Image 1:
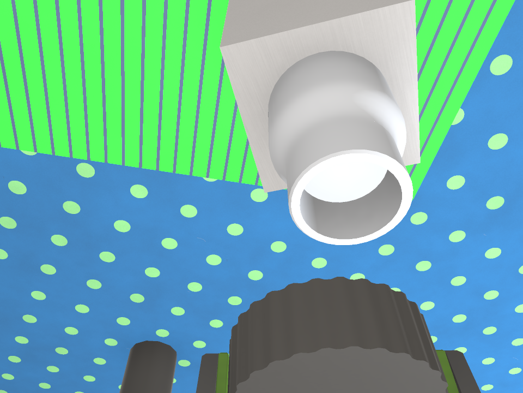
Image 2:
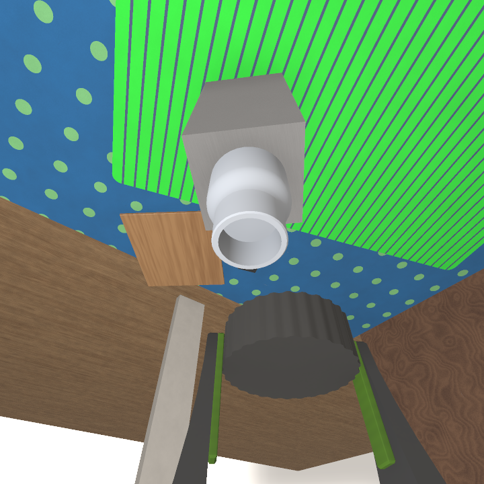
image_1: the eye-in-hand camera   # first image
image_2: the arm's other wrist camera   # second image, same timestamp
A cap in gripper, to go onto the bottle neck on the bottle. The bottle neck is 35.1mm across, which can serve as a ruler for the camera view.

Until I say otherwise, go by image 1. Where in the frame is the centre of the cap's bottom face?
[326, 341]
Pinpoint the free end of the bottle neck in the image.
[350, 202]
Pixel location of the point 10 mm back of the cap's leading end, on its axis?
[333, 386]
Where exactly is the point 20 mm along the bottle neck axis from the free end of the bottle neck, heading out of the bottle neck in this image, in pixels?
[362, 254]
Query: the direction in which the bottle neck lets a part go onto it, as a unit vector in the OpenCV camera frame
[0.00, -0.63, 0.78]
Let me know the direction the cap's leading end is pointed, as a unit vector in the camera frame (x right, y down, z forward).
[-0.02, -0.63, 0.78]
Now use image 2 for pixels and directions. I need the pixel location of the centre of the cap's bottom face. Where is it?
[285, 329]
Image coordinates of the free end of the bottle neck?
[249, 243]
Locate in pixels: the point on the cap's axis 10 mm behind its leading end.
[288, 358]
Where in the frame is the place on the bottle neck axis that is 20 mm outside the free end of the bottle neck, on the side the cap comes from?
[250, 276]
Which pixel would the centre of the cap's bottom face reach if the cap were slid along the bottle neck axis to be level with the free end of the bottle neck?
[275, 243]
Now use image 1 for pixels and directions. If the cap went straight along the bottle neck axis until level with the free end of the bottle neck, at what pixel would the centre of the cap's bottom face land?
[309, 206]
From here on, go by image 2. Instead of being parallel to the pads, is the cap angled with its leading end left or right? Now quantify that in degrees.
right, 1°
